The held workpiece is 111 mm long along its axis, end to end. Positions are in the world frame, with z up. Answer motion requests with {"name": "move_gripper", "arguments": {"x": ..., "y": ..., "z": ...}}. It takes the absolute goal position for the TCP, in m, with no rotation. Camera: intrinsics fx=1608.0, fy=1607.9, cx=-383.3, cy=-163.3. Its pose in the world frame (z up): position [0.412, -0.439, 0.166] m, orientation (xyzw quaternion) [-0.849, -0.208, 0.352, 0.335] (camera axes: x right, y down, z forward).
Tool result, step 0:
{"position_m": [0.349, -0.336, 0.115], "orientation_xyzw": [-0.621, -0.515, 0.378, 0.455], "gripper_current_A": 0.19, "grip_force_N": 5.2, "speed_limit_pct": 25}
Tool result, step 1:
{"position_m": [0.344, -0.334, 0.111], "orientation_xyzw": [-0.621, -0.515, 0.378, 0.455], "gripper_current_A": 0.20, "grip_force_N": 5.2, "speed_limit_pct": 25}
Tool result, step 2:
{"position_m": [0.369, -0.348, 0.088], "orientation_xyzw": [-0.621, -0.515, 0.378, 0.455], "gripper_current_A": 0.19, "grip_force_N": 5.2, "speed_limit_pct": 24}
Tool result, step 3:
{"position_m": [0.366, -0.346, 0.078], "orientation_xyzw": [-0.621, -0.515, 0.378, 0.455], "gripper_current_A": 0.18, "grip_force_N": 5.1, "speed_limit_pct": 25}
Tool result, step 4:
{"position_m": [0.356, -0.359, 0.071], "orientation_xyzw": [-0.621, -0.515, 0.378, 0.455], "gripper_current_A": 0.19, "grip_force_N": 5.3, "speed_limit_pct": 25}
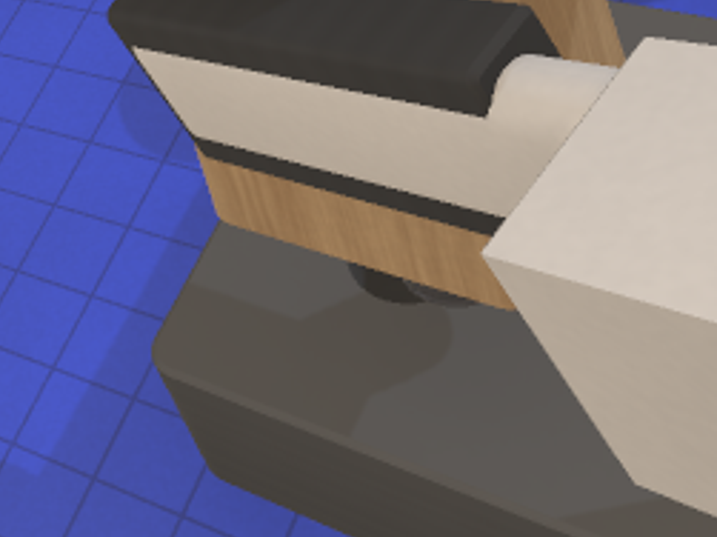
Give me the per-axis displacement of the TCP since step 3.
[-0.010, -0.013, -0.007]

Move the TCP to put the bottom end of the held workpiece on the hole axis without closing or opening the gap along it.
{"name": "move_gripper", "arguments": {"x": 0.350, "y": -0.356, "z": 0.071}}
